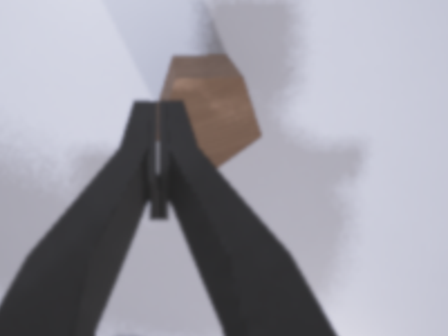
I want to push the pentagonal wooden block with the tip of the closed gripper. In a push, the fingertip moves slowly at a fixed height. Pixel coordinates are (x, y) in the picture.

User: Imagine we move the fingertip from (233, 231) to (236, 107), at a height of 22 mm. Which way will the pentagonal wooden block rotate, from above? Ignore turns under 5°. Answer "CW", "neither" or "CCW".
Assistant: CCW
